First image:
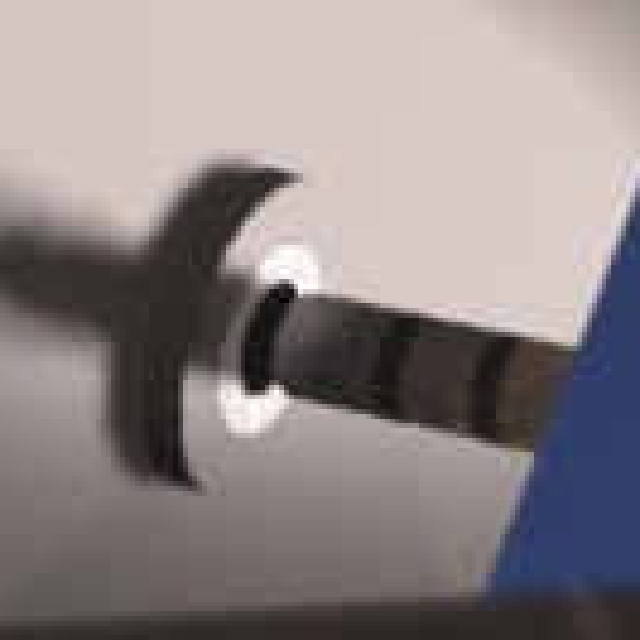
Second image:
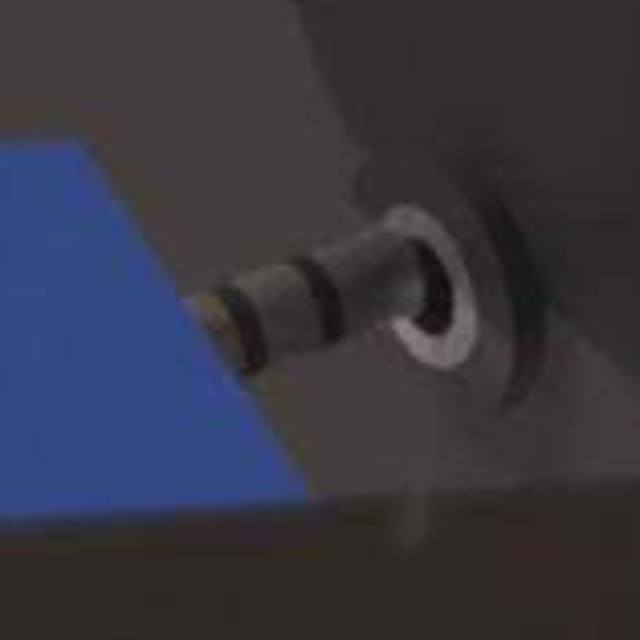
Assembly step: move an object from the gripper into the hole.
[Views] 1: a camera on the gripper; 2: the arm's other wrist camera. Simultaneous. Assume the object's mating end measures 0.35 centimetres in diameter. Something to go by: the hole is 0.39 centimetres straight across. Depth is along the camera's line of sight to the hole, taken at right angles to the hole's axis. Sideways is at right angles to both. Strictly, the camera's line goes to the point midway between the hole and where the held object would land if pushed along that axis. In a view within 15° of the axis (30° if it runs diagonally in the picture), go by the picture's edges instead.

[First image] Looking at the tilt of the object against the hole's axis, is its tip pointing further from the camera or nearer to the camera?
Further
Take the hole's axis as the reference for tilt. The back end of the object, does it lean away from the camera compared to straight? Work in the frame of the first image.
No
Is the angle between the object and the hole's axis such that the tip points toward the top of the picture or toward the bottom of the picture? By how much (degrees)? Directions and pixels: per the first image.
4° down
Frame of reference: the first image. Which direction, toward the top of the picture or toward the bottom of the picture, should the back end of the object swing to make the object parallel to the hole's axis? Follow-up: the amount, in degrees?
4° down
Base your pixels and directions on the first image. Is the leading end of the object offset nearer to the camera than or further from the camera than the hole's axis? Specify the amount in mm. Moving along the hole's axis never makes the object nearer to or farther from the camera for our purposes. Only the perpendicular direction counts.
0.9 mm further
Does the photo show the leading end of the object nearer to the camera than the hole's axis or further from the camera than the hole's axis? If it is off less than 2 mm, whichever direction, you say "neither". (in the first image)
neither
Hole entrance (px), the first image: (269, 338)
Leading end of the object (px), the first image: (288, 341)
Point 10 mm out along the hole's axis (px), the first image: (539, 423)
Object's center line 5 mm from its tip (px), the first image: (420, 370)
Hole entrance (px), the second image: (424, 286)
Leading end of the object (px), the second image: (408, 266)
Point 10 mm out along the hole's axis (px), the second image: (207, 351)
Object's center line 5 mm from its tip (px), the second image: (300, 306)
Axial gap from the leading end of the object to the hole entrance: 0.3 mm
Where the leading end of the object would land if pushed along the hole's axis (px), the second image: (413, 265)
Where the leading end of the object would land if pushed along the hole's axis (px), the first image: (281, 339)
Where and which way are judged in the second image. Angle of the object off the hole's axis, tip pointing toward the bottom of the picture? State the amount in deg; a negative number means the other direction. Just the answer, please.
-3
